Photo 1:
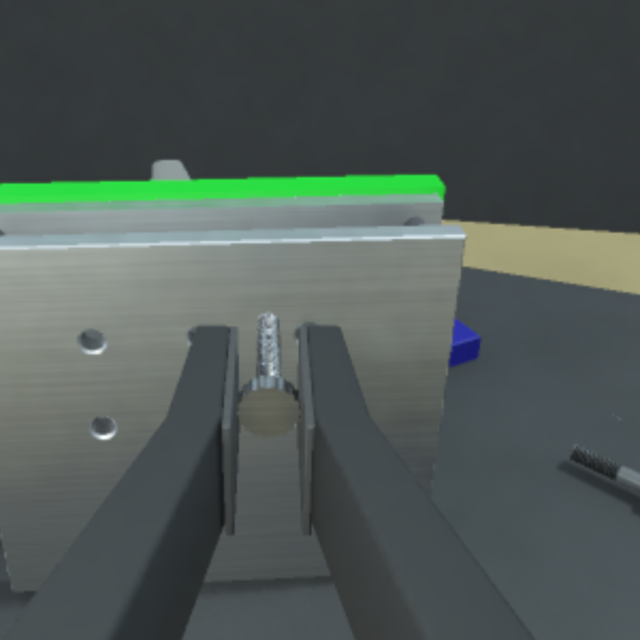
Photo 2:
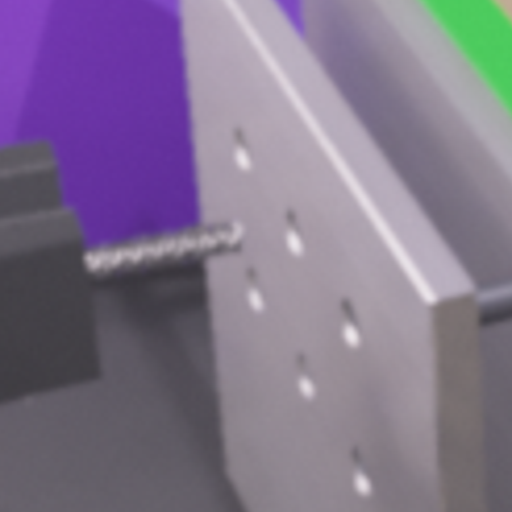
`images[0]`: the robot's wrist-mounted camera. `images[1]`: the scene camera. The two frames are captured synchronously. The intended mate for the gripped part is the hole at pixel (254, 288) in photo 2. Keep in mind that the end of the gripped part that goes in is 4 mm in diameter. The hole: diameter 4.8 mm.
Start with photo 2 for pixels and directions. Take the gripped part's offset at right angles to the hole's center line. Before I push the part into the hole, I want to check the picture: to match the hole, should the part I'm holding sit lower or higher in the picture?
lower

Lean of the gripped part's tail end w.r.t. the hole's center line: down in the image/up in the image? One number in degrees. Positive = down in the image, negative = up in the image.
-2

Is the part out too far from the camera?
No

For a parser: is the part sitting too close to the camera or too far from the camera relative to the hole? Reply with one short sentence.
It is too close to the camera.

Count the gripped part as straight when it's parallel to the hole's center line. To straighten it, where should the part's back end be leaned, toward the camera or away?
It should be leaned toward the camera.
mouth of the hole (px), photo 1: (102, 427)
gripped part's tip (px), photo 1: (268, 321)
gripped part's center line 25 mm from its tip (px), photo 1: (268, 409)
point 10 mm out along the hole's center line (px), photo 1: (95, 461)
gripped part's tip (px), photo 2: (239, 235)
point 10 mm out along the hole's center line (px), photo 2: (178, 306)
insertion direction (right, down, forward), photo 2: [0.91, -0.21, 0.36]
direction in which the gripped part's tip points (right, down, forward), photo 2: [0.93, -0.18, 0.31]
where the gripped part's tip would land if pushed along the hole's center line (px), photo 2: (322, 217)
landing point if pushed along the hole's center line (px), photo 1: (265, 295)

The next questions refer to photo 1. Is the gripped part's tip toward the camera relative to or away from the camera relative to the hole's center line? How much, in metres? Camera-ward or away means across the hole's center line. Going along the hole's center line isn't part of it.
toward, 0.0338 m
